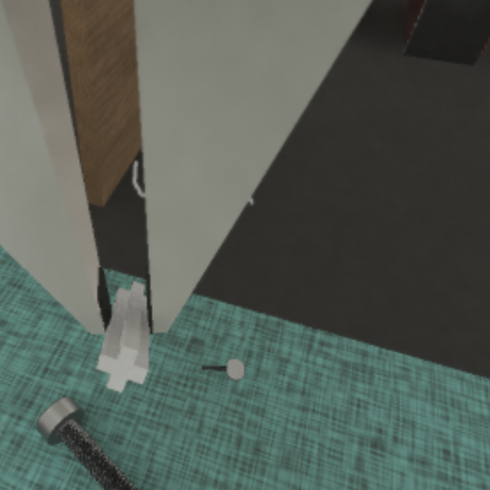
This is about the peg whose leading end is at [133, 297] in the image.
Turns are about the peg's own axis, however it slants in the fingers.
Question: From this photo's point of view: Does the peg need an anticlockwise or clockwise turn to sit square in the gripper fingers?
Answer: anticlockwise
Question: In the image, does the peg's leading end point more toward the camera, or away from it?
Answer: away
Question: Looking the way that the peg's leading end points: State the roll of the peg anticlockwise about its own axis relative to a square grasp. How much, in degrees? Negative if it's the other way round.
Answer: -22
